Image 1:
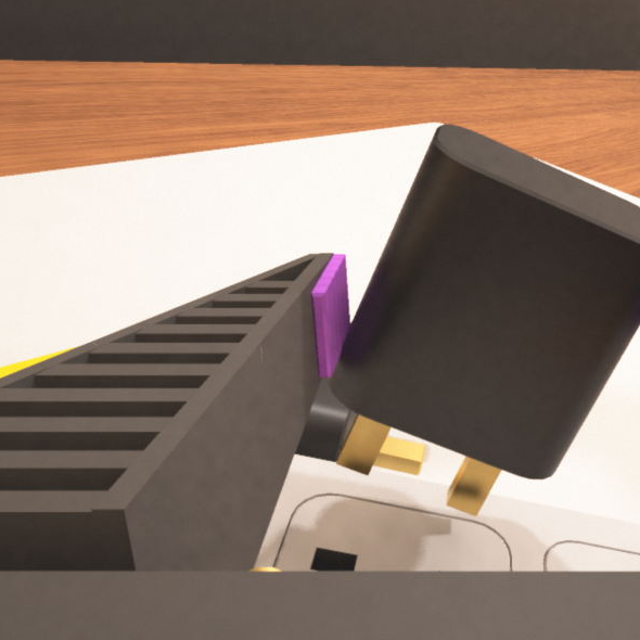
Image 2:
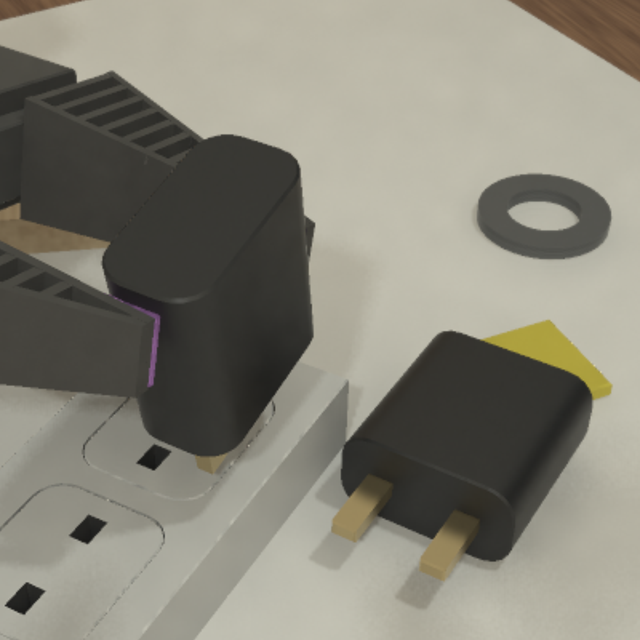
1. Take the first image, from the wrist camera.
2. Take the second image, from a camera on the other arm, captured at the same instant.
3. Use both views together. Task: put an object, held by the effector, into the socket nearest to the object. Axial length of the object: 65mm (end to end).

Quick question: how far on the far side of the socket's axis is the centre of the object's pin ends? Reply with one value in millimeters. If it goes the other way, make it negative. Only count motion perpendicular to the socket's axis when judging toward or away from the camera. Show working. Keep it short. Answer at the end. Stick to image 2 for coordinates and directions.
Image 2: tip at (238, 426), socket at (180, 428)
Image 1: tip at (407, 485), socket at (396, 573)
Let g be the gap along the axis, d the offset away from image 2's camera, and s the offset to the right in image 2
s ≈ 13.1 mm
In image 2 it looks -0.4 mm out along the axis: 0.74 g + 0.67 d - 0.02 s = -0.4
In image 1 it looks 15.1 mm out along the axis: 0.7 g - 0.43 d + 0.56 s = 15.1
Solving: g = 6.5 mm, d = -7.4 mm
Answer: -7.4
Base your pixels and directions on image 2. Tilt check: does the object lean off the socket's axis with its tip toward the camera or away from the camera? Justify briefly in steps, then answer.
If it were straight, the object would be seen about 48° from end-on
It's seen about 38° from end-on
Its top leans 48 - 38 = 10° toward the camera, so its tip points away from the camera
Answer: away
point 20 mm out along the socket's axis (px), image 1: (420, 482)
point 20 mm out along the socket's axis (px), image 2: (175, 361)
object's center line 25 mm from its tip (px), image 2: (226, 353)
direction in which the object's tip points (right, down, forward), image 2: [0.07, 0.60, 0.80]
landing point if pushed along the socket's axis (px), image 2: (238, 447)
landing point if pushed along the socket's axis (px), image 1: (400, 512)
